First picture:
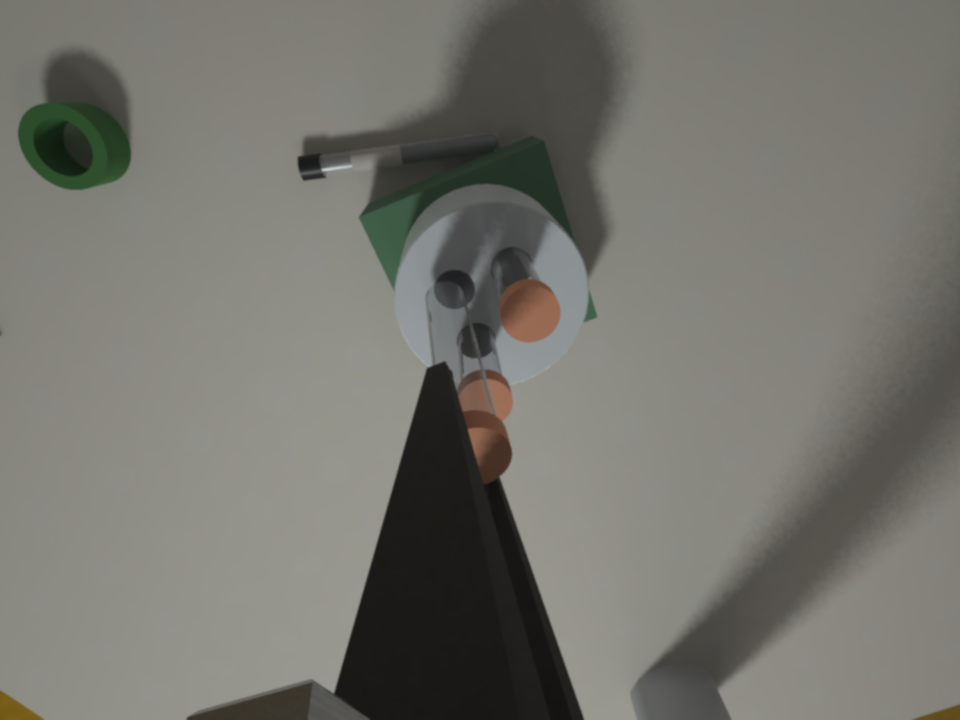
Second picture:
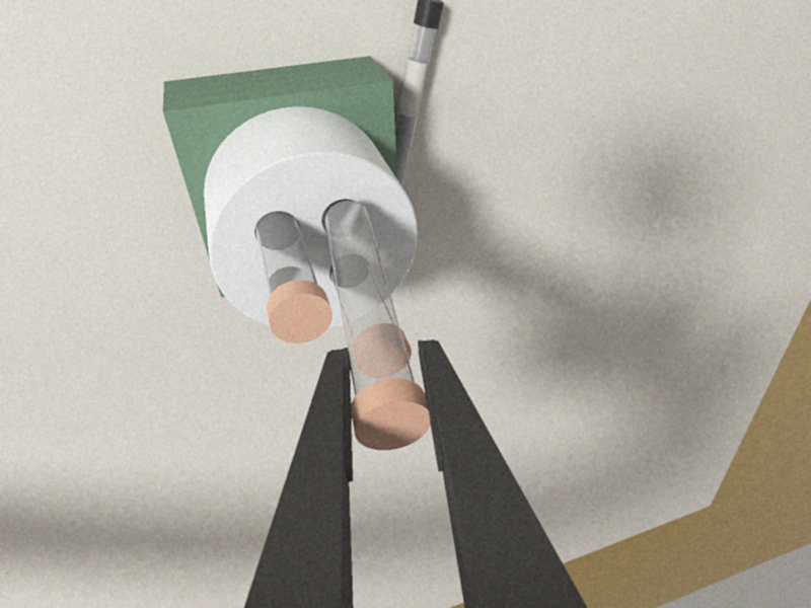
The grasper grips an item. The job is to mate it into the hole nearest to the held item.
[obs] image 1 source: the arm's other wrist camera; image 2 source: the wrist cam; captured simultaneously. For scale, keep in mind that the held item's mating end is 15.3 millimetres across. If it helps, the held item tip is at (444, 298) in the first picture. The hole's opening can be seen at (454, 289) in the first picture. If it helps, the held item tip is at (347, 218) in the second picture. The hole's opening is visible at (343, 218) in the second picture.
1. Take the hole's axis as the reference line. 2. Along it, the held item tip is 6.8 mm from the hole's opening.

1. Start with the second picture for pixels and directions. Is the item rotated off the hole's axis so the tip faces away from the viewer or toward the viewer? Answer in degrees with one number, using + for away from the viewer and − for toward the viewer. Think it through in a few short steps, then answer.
If it were straight, the item would be seen about 32° from end-on
It's seen about 33° from end-on
Its tail end leans 33 - 32 = 1° away from the viewer, so its tip points toward the viewer
=> -1
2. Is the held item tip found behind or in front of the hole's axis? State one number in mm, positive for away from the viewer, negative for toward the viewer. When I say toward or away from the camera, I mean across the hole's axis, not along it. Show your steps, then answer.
The second picture: tip at (347, 218), hole at (343, 218)
The first picture: tip at (444, 298), hole at (454, 289)
Let g be the gap along the axis, d the offset away from the second picture's camera, and s the offset to the right in the second picture
s ≈ 1.3 mm
In the second picture it looks 0.3 mm out along the axis: 0.53 g + 0.85 d = 0.3
In the first picture it looks 3.2 mm out along the axis: 0.32 g - 0.53 d - 0.79 s = 3.2
Solving: g = 6.8 mm, d = -3.9 mm
=> -3.9
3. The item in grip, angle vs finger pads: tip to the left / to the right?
Left
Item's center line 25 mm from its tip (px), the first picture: (450, 329)
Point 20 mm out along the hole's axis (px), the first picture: (455, 307)
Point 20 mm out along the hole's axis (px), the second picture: (356, 247)
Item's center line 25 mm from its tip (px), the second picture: (356, 260)
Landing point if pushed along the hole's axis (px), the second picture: (342, 208)
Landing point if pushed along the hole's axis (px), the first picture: (444, 293)
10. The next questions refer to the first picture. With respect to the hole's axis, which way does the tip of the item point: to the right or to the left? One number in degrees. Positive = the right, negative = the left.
-4
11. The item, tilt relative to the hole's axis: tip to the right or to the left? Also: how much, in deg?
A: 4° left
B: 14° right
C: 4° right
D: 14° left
A
